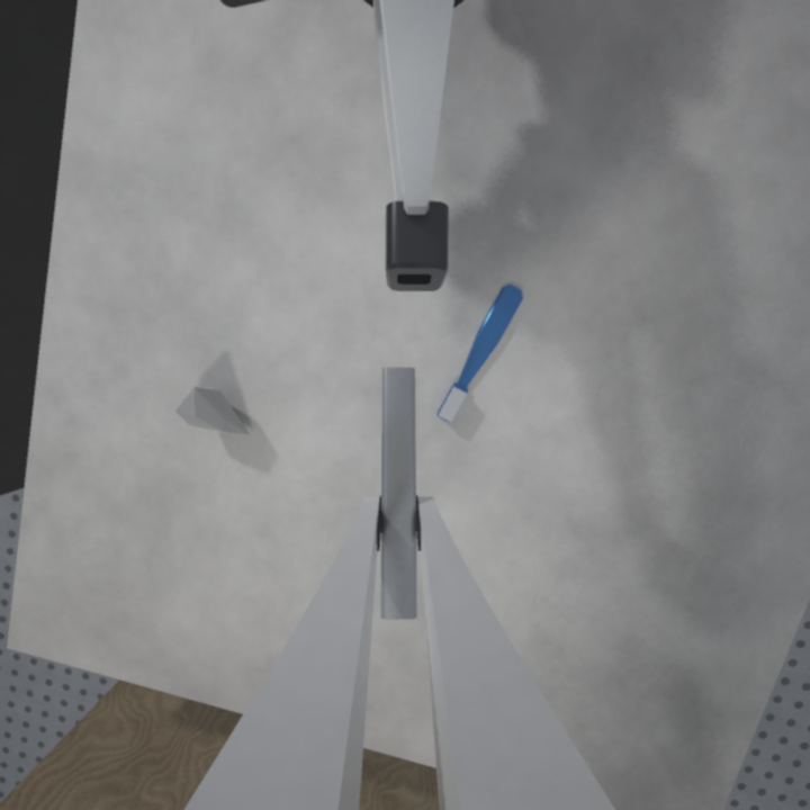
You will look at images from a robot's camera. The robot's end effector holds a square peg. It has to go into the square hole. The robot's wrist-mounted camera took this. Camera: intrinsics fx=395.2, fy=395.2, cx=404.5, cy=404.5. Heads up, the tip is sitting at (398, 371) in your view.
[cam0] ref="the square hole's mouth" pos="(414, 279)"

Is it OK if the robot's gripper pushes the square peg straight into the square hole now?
No. Swing the square peg's rear end 8 deg further from the camera, pivoting on its tip. Shift the square peg 5 mm to the right and 1 mm further from the camera. Then slide it straight in.
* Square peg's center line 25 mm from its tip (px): (398, 450)
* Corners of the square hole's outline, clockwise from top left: (397, 273), (432, 273), (429, 284), (397, 284)
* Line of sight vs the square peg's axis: 77 deg
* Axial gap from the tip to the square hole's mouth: 29 mm
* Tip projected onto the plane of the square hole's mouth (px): (399, 278)
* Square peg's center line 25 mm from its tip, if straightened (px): (398, 450)
